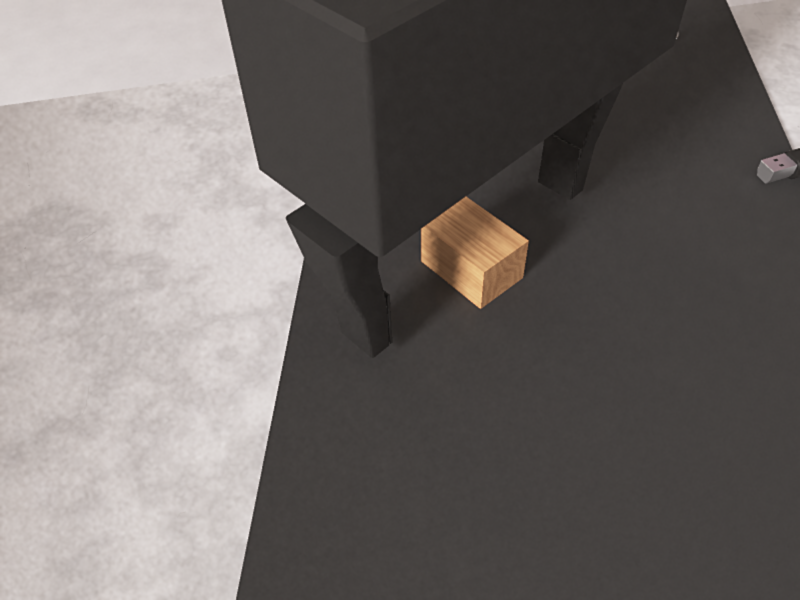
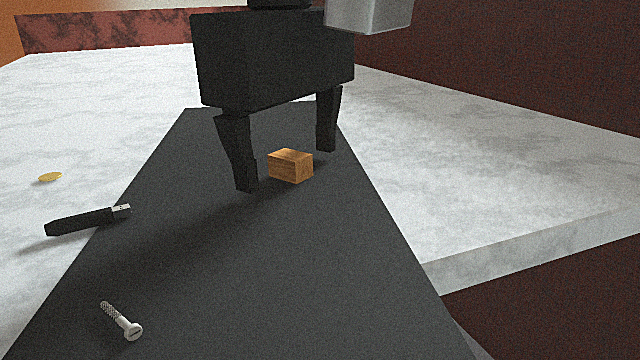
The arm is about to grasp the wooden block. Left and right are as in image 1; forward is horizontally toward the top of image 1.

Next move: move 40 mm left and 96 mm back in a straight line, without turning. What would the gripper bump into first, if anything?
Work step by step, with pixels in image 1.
Path of the gripper's tip: [471, 255] to [355, 499]
Height above the table: 8 mm to 8 mm
After 42 mm, a finger hits the wooden block at [510, 228].
Answer: The wooden block
